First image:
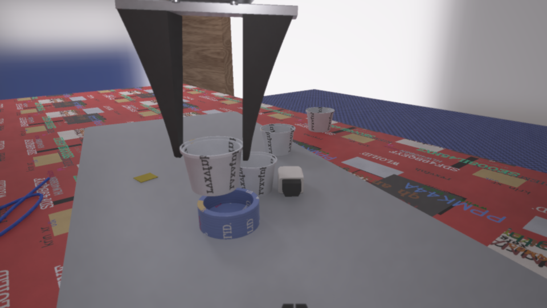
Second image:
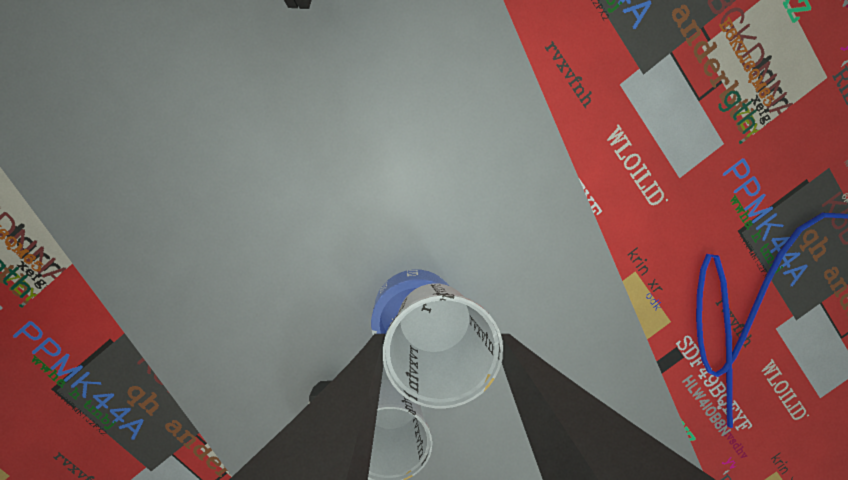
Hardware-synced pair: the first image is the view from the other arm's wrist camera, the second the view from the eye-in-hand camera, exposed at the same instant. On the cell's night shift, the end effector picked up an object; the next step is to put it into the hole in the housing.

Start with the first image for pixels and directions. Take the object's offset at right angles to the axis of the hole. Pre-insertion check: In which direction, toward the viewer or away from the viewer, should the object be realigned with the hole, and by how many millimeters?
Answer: Away from the viewer, 9 mm

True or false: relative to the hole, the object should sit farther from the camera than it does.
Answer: True

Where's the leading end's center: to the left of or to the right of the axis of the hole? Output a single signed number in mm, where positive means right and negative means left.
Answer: -9

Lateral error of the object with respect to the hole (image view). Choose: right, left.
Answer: Left

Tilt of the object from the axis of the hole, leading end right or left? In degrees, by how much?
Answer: 0 deg
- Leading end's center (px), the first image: (215, 185)
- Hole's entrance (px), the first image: (228, 200)
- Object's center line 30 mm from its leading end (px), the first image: (212, 146)
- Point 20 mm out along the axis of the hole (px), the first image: (227, 176)
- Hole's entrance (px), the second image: (417, 324)
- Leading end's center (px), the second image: (434, 318)
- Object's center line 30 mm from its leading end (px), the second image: (443, 352)
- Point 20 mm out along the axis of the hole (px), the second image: (419, 343)
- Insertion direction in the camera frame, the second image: [-0.05, -0.16, 0.99]
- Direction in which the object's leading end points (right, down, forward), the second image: [-0.05, -0.15, 0.99]
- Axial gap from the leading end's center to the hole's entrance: 17 mm
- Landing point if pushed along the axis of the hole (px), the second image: (431, 304)
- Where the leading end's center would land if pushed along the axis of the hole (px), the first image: (216, 206)
